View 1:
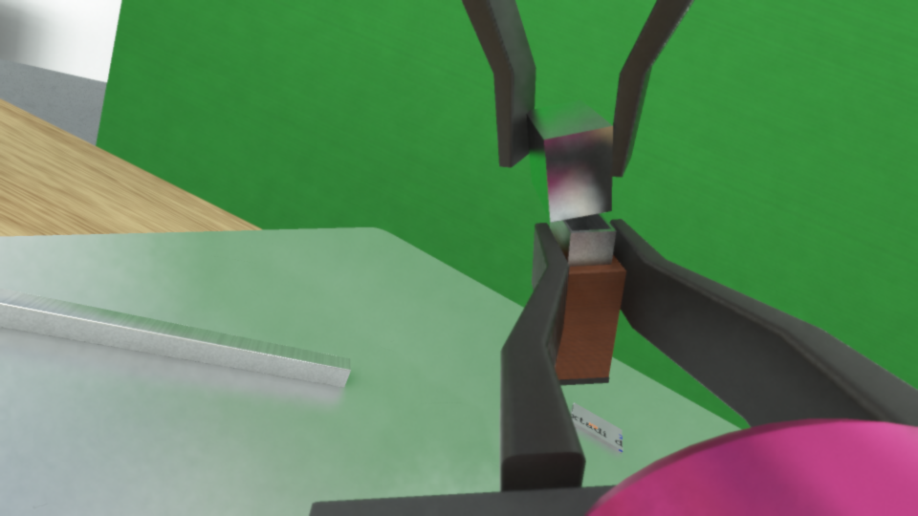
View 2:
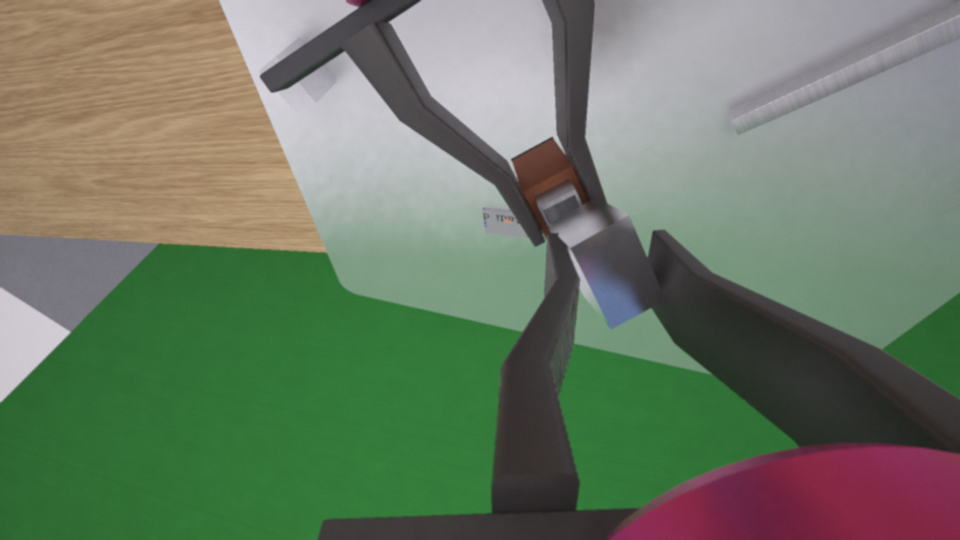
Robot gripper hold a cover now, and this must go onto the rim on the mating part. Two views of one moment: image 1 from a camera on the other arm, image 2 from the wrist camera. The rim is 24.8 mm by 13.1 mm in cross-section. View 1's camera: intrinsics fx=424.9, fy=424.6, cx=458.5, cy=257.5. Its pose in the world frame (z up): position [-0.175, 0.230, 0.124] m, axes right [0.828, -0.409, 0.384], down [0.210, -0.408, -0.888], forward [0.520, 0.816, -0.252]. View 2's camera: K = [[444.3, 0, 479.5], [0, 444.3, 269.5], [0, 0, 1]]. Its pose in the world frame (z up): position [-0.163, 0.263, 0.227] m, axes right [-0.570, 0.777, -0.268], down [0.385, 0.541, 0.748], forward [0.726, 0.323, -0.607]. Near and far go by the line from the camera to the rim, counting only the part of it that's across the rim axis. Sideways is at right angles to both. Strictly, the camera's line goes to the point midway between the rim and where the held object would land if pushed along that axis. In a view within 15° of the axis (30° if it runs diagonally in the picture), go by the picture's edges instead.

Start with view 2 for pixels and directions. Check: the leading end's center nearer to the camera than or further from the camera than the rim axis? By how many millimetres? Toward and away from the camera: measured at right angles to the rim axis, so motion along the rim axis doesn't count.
7.6 mm further
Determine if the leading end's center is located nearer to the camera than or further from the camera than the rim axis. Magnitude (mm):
7.6 mm further
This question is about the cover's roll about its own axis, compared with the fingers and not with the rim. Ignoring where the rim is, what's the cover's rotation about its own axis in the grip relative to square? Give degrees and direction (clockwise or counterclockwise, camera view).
28° counterclockwise
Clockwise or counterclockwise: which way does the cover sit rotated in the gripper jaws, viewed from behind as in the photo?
Counterclockwise
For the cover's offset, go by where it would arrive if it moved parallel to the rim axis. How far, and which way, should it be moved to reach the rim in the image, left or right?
2.3 mm left
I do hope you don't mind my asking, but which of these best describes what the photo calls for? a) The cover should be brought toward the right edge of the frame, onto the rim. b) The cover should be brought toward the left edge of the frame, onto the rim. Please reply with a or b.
b
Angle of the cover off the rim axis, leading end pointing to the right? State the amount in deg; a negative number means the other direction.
-9
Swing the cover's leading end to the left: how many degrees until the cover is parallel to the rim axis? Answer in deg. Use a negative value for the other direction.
-9
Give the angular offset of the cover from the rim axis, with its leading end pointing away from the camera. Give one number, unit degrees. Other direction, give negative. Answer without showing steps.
5
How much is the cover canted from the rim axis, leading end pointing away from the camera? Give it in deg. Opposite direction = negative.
5
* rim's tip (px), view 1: (581, 215)
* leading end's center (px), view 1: (568, 196)
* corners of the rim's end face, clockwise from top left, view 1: (551, 203), (589, 201), (616, 230), (570, 233)
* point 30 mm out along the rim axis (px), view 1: (591, 116)
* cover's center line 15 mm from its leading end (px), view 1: (565, 152)
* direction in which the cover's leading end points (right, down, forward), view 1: [0.19, 0.82, 0.54]
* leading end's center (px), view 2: (589, 248)
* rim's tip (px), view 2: (571, 229)
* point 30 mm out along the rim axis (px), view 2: (593, 272)
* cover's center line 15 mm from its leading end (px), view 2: (605, 262)
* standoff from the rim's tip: 4.0 mm
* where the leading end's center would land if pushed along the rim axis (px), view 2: (586, 243)
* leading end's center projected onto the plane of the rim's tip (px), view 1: (567, 207)
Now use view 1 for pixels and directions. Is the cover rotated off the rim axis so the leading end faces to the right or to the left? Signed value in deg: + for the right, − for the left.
7
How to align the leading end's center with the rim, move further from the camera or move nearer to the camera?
nearer
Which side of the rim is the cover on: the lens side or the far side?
the far side
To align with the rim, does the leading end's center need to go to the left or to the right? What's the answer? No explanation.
right
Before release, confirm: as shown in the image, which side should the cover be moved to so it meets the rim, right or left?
Right
